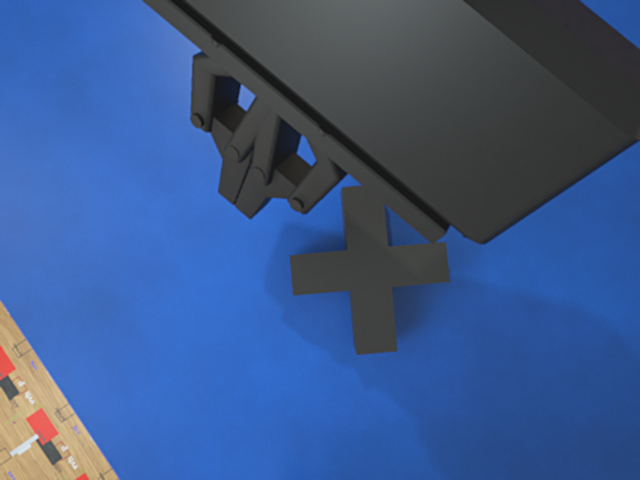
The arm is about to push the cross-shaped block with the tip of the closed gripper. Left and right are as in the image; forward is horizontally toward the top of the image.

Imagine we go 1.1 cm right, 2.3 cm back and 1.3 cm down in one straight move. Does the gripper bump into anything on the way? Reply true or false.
false
